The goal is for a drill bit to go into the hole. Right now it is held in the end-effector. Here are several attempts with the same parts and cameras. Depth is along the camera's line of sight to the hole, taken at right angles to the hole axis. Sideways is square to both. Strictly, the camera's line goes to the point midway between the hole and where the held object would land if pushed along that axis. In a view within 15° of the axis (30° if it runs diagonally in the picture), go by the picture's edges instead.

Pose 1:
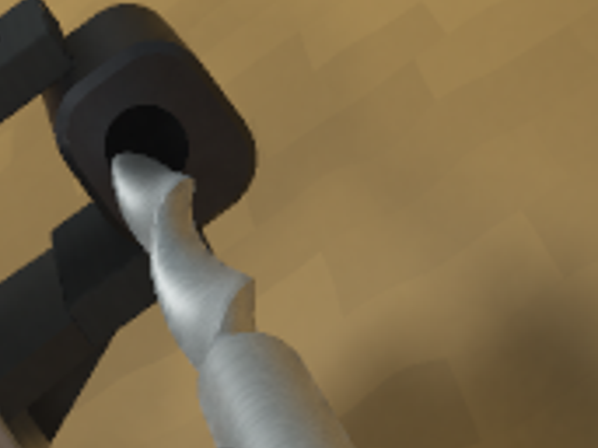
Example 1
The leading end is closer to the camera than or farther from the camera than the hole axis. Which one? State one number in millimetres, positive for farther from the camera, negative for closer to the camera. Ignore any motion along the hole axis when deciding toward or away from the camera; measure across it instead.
3.2
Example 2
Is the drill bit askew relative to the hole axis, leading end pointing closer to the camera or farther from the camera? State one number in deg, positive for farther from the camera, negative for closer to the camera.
0
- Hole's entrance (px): (146, 147)

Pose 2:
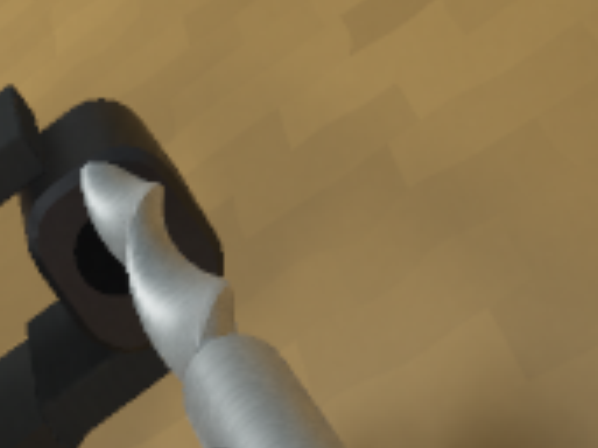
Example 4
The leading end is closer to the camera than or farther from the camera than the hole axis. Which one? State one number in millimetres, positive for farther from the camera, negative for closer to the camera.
-9.9
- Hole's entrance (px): (115, 253)

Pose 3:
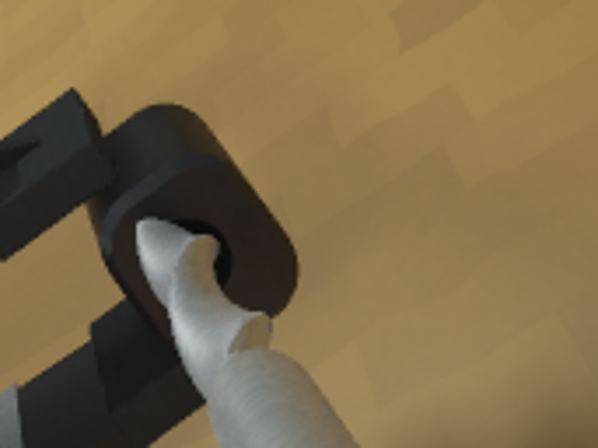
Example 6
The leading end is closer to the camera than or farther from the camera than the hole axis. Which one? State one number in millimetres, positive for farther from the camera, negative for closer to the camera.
-5.4
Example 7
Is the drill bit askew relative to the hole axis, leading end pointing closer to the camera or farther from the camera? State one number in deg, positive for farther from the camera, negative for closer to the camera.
9
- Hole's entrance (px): (190, 260)

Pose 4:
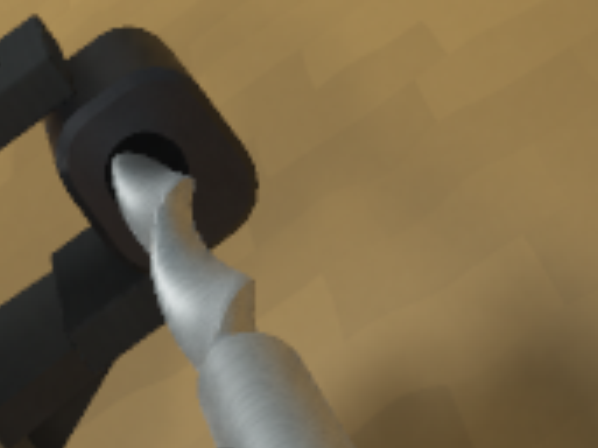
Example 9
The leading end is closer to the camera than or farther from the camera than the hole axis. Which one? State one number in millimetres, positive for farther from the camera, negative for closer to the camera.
0.0
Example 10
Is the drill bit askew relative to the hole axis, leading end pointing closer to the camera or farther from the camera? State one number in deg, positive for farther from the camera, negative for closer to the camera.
0
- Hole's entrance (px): (147, 174)

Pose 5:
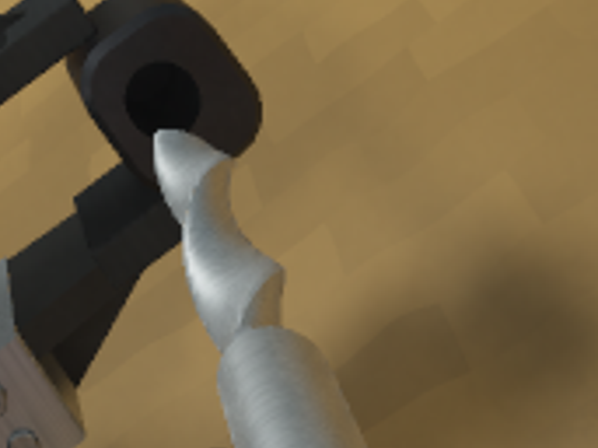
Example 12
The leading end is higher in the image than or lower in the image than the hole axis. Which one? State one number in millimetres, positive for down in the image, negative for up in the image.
2.3
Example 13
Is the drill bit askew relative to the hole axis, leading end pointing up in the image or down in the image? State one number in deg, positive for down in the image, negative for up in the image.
-6
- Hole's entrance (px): (162, 100)

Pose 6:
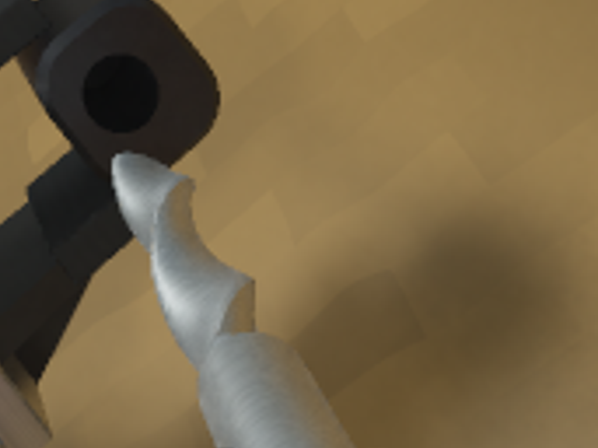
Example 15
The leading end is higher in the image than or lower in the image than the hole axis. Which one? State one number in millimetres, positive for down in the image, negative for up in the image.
7.3
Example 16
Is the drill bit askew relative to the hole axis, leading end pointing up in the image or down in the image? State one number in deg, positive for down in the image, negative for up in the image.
-1
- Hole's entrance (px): (120, 93)

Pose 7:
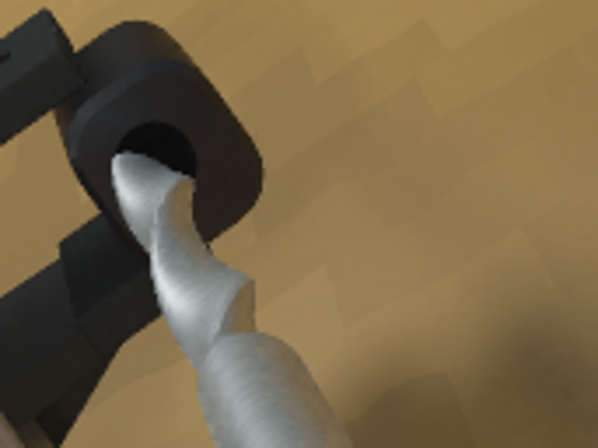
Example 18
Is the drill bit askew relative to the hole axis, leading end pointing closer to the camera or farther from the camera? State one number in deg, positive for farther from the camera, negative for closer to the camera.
0
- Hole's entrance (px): (155, 163)

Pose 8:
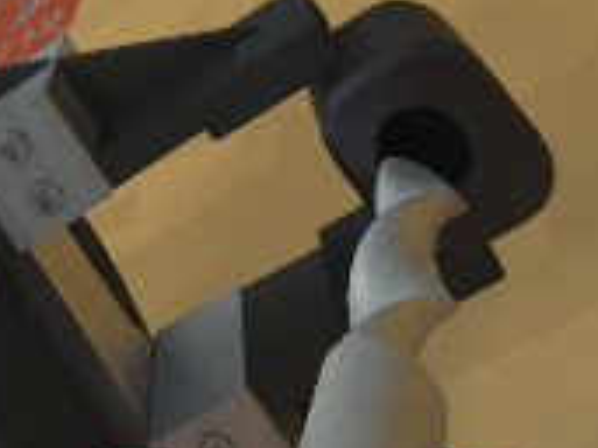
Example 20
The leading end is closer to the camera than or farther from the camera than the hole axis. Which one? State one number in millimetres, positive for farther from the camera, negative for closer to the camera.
3.2
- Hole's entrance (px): (423, 151)
